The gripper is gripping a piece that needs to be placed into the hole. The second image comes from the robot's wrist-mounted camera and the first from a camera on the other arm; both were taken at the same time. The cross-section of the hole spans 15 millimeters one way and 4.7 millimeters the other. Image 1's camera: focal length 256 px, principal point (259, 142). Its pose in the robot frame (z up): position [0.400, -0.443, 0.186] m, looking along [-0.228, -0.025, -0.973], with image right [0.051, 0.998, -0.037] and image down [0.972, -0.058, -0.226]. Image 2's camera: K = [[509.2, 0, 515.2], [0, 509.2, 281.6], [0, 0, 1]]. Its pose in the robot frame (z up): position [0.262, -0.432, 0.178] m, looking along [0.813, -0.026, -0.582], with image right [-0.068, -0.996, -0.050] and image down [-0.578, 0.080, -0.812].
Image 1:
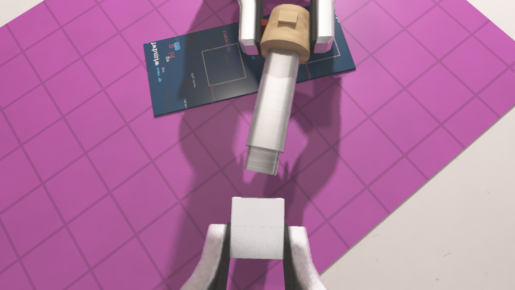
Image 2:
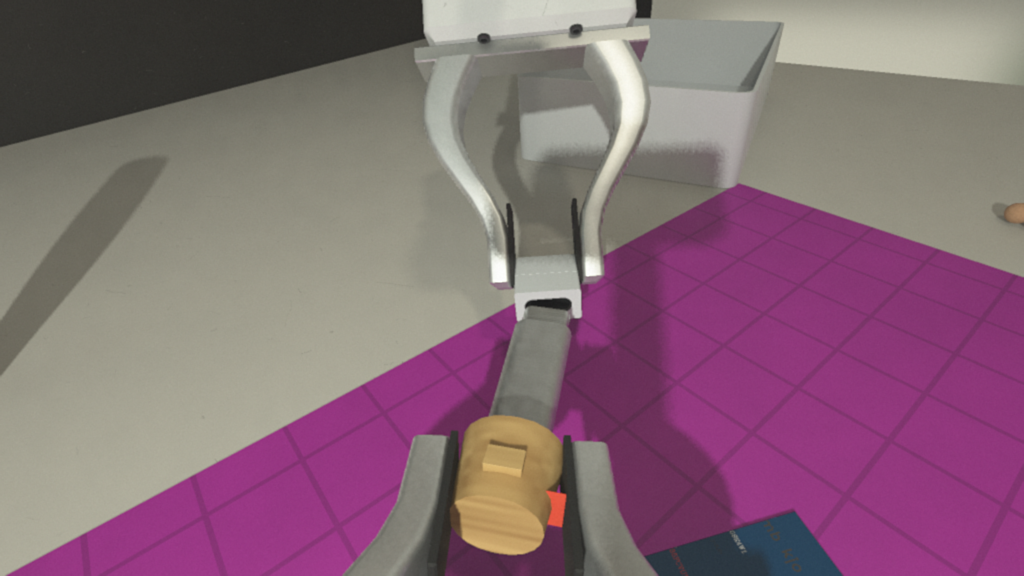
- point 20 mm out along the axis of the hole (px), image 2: (550, 343)

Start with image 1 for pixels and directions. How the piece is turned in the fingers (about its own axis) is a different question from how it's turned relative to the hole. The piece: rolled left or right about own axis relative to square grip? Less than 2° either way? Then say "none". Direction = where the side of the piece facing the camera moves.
none
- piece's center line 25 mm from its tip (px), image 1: (270, 117)
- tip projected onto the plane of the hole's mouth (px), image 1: (259, 198)
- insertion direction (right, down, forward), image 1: [-0.03, 0.98, -0.18]
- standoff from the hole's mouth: 11.1 mm

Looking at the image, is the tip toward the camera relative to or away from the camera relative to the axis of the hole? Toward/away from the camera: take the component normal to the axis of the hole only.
toward
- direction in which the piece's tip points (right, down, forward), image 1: [-0.20, 0.97, -0.14]
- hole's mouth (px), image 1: (258, 198)
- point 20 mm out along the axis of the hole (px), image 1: (259, 153)

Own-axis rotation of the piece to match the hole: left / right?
right
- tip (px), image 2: (547, 313)
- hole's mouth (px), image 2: (548, 305)

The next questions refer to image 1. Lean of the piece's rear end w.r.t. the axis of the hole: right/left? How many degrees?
9.9° right

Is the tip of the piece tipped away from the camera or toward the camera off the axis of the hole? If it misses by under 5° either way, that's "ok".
ok
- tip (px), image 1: (259, 172)
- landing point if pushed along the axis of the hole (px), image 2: (546, 293)
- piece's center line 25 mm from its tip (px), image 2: (535, 363)
